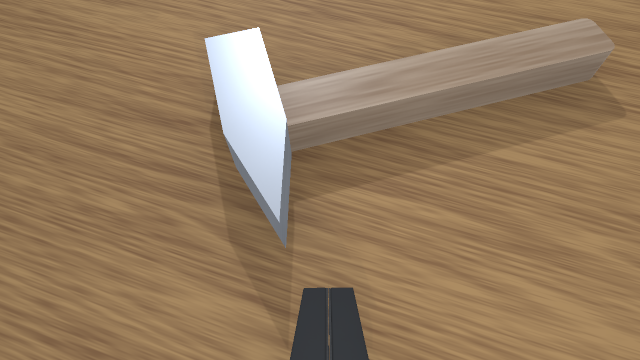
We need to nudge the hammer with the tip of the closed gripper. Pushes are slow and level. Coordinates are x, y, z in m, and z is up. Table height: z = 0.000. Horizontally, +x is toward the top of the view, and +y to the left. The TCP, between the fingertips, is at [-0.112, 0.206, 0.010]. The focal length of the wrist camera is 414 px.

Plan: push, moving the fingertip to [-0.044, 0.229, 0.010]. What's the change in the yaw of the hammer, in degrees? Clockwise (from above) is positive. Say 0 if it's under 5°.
27

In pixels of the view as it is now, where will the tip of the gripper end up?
[270, 137]
